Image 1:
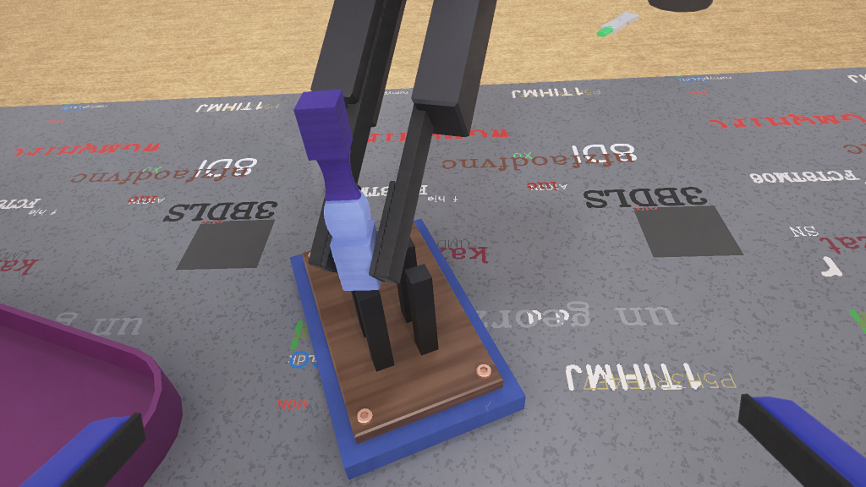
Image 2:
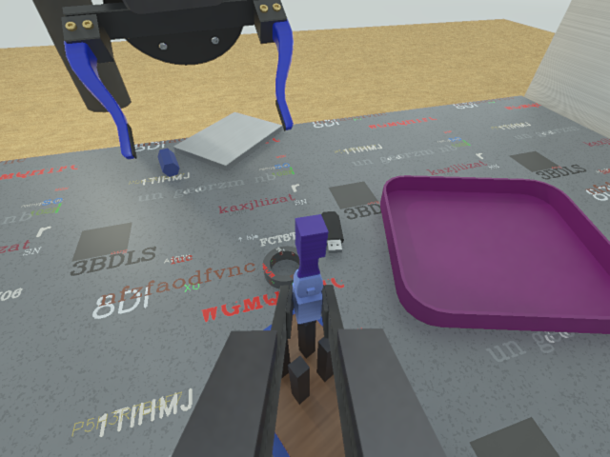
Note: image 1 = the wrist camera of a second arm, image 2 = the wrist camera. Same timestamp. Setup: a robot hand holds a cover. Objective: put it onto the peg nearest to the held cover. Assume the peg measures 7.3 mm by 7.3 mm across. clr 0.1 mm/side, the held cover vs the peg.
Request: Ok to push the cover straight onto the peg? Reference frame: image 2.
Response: Not yet. Roll the cover 24 degrees anticlockwise, as seen from its top. Then slide it straight on.
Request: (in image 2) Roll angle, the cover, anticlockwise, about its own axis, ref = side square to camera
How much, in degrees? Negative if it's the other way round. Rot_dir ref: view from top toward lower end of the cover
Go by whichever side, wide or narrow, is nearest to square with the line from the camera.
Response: +17
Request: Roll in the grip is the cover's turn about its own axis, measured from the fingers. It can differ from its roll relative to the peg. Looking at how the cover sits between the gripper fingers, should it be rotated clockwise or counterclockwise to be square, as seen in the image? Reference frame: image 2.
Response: Clockwise
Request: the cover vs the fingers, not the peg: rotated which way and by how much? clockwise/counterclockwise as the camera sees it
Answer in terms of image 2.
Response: counterclockwise, 14°
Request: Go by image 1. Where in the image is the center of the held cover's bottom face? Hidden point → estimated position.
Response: (364,277)
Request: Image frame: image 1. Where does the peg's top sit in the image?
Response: (366,290)
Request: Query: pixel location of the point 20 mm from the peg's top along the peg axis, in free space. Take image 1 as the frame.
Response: (357,246)
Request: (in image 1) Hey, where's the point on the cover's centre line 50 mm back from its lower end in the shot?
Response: (329,142)
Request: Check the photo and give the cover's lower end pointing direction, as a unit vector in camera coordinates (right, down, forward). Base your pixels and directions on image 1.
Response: [0.09, 0.74, 0.66]
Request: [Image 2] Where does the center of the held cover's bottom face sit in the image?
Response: (306,311)
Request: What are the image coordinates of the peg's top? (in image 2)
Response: (306,317)
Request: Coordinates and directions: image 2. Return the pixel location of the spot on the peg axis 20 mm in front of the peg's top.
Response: (306,296)
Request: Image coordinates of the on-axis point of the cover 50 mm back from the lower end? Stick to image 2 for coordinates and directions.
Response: (310,246)
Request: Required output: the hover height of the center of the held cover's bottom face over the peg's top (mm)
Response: 6.2 mm
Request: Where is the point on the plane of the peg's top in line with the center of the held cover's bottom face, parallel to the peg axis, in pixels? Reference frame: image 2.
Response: (306,317)
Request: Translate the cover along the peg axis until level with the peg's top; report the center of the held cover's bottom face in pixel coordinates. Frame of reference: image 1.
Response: (366,290)
